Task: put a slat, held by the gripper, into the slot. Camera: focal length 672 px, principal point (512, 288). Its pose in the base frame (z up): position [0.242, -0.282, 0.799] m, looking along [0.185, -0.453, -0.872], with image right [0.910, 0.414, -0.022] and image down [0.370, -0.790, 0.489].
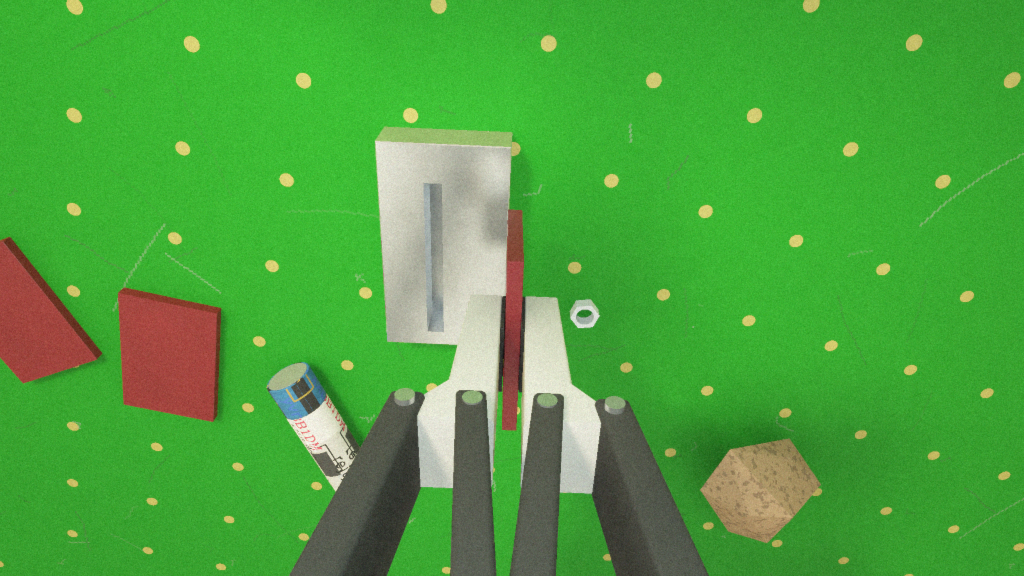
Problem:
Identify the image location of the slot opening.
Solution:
(434, 262)

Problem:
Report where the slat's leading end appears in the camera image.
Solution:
(512, 289)

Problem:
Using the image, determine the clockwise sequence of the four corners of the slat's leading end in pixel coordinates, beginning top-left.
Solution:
(508, 209), (522, 209), (515, 360), (503, 360)

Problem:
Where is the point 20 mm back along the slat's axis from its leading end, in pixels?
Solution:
(512, 320)

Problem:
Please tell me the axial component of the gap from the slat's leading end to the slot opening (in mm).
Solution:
14.7 mm

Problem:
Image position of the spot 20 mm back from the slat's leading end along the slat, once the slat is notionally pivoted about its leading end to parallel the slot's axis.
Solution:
(510, 321)

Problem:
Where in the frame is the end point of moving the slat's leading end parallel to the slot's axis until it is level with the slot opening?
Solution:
(513, 268)

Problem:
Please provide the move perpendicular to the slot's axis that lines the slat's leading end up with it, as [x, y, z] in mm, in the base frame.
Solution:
[-25.9, -9.3, 0.0]

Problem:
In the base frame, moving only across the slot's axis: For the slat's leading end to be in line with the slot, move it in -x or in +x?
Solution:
-x

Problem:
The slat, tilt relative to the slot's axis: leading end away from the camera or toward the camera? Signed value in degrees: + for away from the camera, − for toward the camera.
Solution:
+2

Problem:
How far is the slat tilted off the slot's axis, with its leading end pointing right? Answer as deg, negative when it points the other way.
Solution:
-1

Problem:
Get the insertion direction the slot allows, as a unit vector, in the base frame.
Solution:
[0.00, 0.00, -1.00]

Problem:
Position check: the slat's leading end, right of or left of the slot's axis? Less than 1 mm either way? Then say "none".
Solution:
right

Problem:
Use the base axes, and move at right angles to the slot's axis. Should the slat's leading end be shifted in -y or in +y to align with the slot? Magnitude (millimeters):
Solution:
-y, 9.3 mm

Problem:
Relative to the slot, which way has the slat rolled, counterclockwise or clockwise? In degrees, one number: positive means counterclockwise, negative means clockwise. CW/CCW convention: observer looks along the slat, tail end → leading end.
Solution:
0
